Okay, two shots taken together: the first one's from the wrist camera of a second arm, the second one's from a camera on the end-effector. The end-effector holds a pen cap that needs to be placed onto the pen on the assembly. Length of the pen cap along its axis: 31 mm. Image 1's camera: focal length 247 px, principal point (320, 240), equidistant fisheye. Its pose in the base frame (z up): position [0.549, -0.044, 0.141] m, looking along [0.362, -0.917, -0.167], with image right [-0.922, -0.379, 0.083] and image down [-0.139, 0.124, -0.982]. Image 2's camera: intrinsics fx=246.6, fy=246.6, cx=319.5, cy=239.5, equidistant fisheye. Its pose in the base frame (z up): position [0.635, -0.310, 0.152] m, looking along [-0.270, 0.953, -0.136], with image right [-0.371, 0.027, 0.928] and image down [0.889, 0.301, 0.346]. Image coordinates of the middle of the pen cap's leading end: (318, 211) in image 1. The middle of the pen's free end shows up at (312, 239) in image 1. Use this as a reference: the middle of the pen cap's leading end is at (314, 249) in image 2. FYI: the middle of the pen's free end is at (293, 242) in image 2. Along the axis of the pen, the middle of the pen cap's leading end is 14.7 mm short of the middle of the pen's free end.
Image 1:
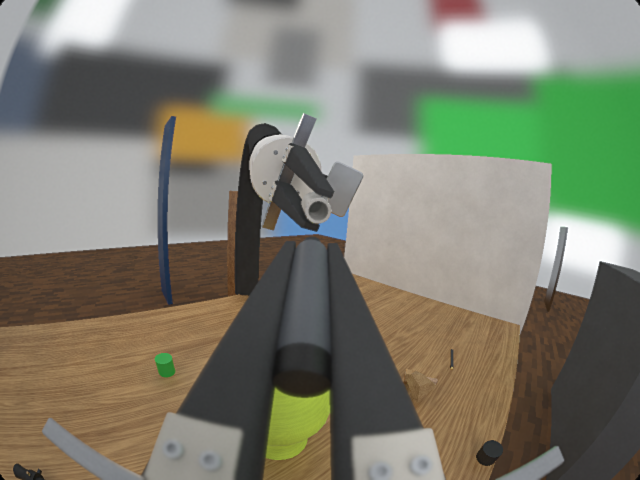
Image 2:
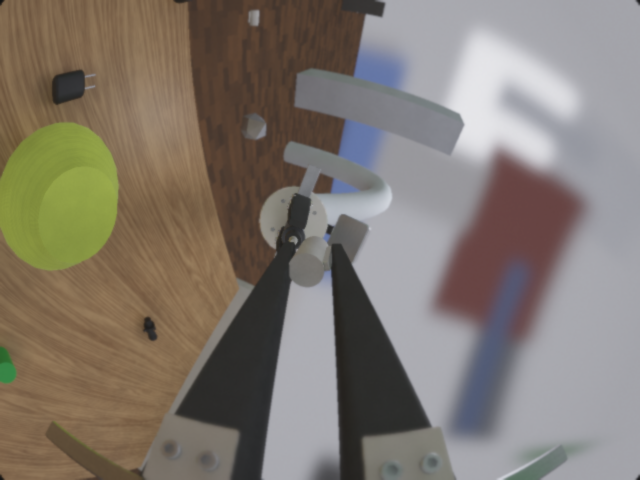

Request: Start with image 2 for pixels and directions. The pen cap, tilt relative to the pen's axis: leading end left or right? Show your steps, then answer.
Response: Leading end at (314, 249)
30 mm back along its center line: (306, 269)
If it were straight, that would be at (320, 264)
The difference has a component of 13.5 px left
At about 2.32 px/mm, that's 13.5 / 2.32 = 5.8 mm
Its back end leans asin(5.8 / 30) = 11° that way, so its leading end points right
So: Right

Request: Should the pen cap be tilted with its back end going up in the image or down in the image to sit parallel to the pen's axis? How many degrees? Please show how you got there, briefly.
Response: Leading end at (314, 249)
30 mm back along its center line: (306, 269)
If it were straight, that would be at (320, 264)
The difference has a component of 5.3 px down in the image
At about 2.23 px/mm, that's 5.3 / 2.23 = 2.4 mm
Its back end leans asin(2.4 / 30) = 5° that way, so its leading end points up in the image
So: Up, 5°

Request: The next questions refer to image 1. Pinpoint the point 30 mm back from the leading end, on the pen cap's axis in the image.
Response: (312, 203)

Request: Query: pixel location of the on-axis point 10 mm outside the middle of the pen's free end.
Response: (312, 232)

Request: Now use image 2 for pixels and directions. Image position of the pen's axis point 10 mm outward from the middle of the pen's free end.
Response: (292, 245)

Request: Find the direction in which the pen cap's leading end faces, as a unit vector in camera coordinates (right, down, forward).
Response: [0.10, -0.25, 0.96]

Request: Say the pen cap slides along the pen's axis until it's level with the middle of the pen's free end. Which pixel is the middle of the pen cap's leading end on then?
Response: (313, 244)

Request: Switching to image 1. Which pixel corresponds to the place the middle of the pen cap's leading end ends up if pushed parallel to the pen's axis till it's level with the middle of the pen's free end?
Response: (318, 219)

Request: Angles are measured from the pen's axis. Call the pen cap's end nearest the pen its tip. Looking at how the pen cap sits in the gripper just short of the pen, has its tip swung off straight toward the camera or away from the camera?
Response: Its tip has swung 9° toward the camera.

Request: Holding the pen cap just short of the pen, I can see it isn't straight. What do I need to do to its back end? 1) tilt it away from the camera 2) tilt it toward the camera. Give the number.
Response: 2
